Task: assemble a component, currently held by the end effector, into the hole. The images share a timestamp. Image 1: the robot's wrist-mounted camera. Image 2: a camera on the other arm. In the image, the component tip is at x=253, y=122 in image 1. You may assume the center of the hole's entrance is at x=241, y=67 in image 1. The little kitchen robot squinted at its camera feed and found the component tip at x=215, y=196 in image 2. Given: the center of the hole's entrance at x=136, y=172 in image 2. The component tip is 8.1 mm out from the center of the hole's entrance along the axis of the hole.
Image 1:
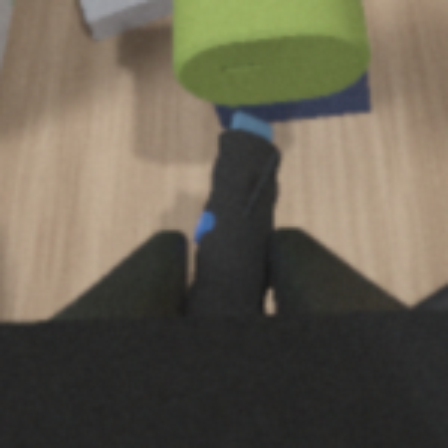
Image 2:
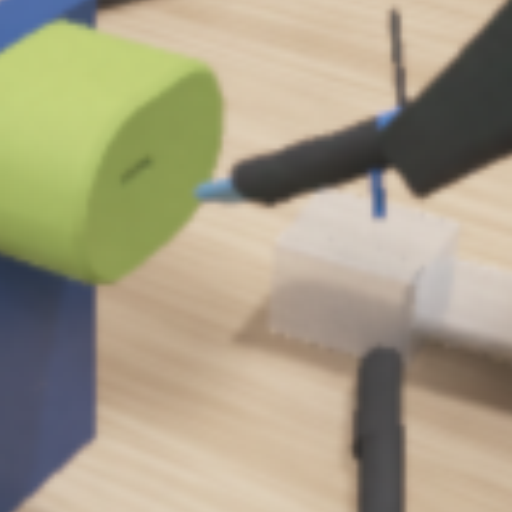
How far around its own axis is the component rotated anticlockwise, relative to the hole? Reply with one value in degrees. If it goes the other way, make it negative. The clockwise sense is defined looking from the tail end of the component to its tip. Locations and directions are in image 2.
-31
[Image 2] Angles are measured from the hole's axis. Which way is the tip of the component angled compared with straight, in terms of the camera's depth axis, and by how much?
Away from the camera, 22°
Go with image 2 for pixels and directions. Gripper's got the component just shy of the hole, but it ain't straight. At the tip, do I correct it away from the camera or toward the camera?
Toward
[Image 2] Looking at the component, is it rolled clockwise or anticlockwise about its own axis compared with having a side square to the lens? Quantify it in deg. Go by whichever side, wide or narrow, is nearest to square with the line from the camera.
Hard to tell from this view: somewhere between 43 degrees clockwise and 5 degrees clockwise. I'd look again from closer, or from another side.
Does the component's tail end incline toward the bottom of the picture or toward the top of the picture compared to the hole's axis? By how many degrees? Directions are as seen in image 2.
up, 25 degrees
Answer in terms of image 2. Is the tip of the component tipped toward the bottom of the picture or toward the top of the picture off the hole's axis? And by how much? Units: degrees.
down, 25 degrees
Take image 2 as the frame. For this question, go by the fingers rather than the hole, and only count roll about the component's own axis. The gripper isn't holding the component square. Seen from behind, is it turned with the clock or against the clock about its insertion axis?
It's turned with the clock.
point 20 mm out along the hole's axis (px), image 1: x=250, y=210
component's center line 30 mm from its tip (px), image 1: x=231, y=279
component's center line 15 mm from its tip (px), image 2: x=338, y=158
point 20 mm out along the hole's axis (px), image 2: x=323, y=232
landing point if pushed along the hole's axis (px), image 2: x=142, y=173
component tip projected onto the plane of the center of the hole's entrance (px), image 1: x=250, y=68
